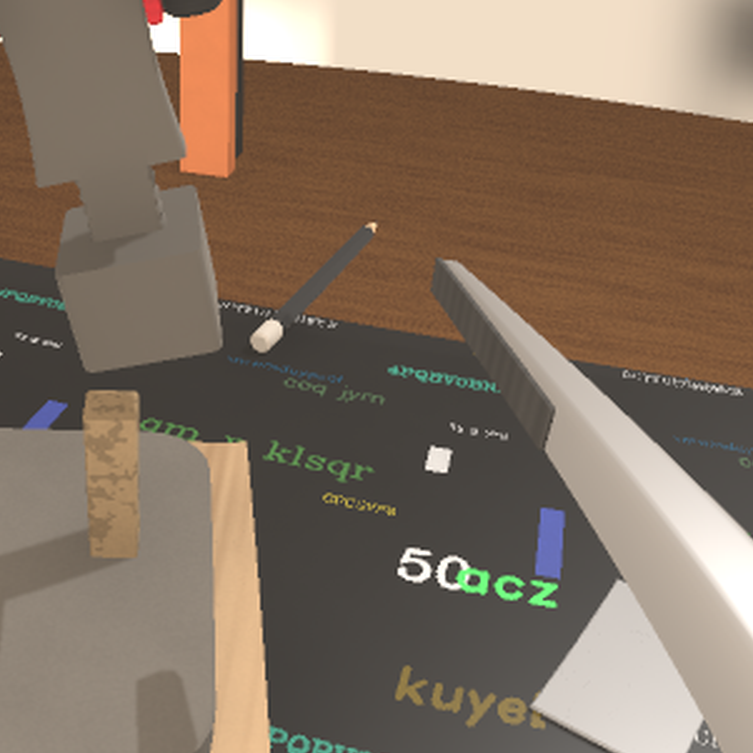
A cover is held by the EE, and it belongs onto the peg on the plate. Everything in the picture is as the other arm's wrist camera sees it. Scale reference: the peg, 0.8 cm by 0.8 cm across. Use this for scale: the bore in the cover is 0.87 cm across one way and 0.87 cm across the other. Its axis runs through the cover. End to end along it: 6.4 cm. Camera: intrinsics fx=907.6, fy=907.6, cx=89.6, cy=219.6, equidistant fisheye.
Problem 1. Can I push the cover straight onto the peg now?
Not yet. Tilt the cover's top 12° right and 4° farther from the camera, pivoting on its leading end. Shift the cover 6.5 mm left. Then push it straight on.
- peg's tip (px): (111, 405)
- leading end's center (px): (153, 323)
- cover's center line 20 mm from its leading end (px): (122, 203)
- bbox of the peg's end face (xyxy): [82, 390, 138, 420]
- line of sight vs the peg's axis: 55°
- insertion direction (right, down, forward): [0.04, 0.92, 0.39]
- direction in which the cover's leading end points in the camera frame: [0.24, 0.87, 0.44]
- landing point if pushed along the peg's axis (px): (153, 403)
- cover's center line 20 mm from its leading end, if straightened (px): (152, 195)
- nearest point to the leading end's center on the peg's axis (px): (108, 325)
